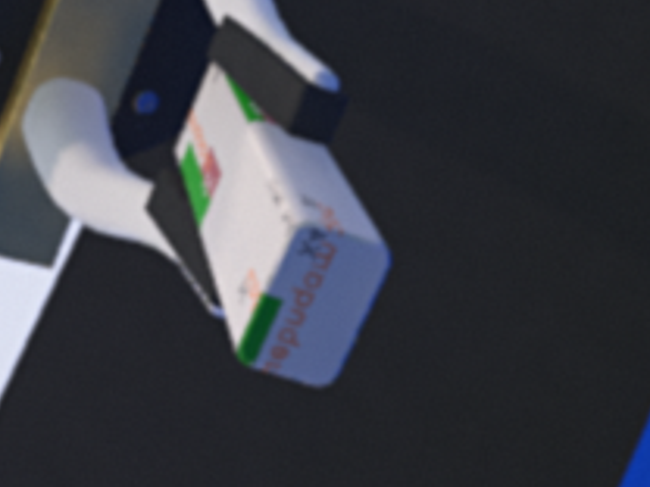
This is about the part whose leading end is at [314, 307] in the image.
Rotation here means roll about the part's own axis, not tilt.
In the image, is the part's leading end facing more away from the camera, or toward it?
toward
